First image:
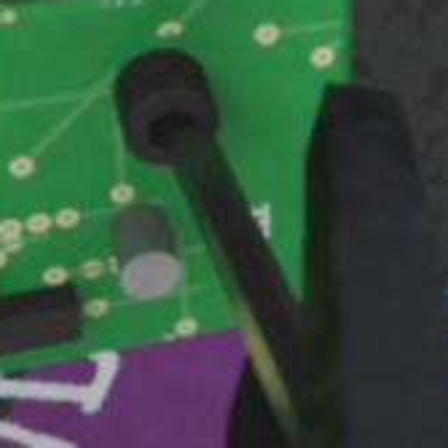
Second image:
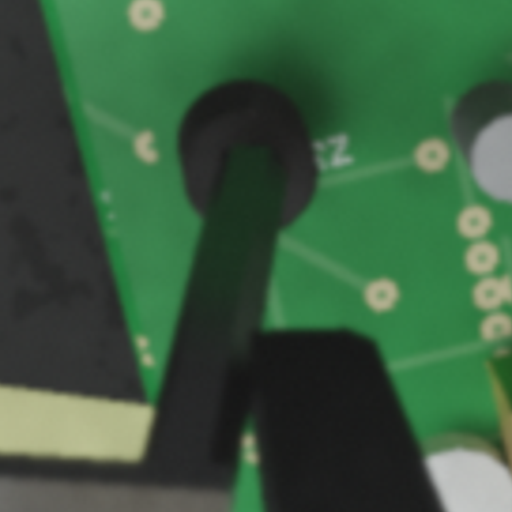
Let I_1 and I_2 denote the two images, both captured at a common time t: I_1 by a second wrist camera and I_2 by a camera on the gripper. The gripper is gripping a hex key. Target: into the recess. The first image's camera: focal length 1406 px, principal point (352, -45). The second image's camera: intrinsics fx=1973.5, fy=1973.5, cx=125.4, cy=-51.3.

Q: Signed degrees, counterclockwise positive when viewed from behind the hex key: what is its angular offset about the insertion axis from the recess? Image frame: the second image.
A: -13
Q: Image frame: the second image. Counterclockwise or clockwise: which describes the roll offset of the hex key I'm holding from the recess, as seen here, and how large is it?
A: Clockwise, 13°.
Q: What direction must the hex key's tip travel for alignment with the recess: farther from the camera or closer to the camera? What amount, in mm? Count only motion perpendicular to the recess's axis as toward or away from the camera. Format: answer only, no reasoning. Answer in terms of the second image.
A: 1 mm farther
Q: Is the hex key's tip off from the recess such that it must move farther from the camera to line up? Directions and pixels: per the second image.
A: Yes
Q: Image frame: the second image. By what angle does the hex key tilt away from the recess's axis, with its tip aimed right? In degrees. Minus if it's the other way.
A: +10
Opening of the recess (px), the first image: (173, 131)
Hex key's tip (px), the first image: (191, 146)
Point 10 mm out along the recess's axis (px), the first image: (198, 216)
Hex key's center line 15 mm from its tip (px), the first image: (240, 252)
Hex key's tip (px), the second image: (251, 174)
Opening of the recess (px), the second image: (251, 177)
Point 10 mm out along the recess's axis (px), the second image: (271, 247)
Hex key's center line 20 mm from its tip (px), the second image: (217, 334)
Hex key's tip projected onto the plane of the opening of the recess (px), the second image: (247, 160)
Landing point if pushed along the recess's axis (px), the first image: (185, 129)
